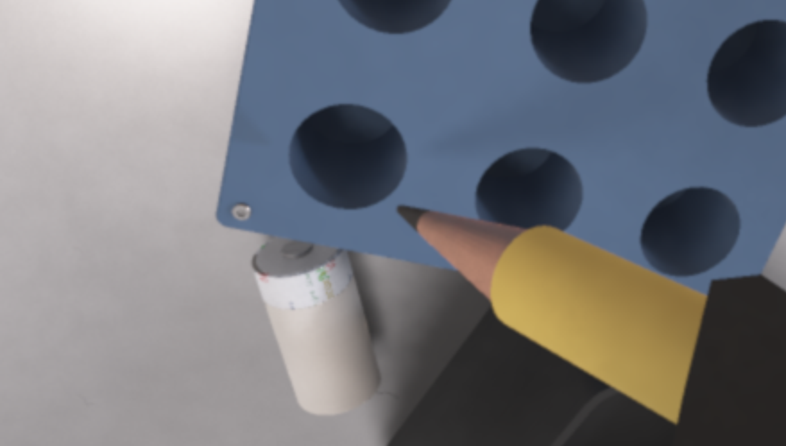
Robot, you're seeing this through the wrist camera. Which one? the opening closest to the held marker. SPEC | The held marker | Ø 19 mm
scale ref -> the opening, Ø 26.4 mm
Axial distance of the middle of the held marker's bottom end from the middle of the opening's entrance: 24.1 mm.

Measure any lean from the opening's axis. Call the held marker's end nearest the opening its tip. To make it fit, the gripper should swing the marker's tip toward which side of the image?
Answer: Right

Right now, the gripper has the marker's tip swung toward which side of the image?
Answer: Left

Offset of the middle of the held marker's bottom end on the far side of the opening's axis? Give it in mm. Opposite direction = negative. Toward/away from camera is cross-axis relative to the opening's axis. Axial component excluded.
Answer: +0.3

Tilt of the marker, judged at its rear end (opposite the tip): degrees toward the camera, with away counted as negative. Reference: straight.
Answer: 9°

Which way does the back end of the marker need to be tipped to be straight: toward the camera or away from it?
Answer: The back end needs to be tipped away from the camera.

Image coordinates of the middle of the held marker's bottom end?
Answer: (400, 209)

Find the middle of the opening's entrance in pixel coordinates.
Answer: (348, 158)

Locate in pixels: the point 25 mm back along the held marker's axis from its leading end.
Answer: (472, 246)

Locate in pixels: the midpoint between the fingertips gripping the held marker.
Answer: (738, 374)

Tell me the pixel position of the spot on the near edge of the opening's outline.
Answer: (347, 103)

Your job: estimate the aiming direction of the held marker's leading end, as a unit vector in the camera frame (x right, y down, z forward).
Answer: [-0.66, -0.31, 0.69]

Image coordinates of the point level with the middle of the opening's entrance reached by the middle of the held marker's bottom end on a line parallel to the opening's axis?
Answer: (396, 159)

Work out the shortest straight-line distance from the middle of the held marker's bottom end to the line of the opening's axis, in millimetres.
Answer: 10.8
